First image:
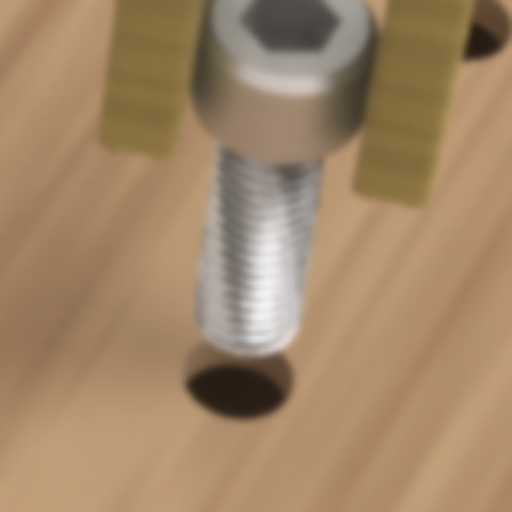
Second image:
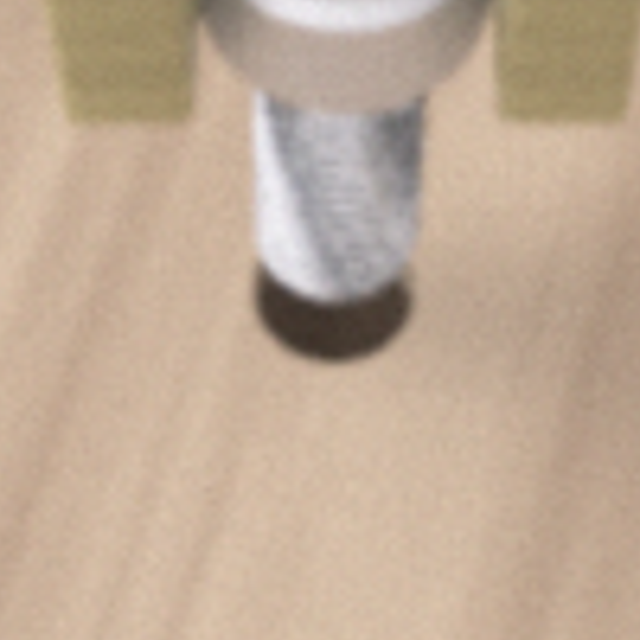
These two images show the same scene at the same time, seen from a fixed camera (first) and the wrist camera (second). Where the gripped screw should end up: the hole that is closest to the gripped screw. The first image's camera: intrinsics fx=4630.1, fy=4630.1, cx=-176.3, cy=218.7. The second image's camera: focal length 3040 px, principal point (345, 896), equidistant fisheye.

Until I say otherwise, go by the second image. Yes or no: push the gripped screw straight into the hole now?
Yes. It's lined up and straight, so slide it straight in.

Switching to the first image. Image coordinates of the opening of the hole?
(238, 376)

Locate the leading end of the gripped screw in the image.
(246, 317)

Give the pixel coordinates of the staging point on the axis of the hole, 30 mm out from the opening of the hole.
(281, 106)

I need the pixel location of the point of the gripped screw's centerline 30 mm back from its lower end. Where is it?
(287, 38)

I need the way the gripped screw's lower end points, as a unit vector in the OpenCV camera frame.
[-0.03, 0.66, 0.75]

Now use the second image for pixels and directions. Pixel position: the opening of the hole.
(334, 288)

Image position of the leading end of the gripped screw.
(337, 231)

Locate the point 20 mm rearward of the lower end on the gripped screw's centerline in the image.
(343, 31)

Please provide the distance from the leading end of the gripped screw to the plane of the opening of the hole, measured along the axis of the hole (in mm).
6.8 mm

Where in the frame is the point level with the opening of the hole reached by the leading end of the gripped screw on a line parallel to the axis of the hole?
(336, 288)

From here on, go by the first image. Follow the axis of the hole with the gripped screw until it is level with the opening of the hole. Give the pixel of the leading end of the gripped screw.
(236, 376)
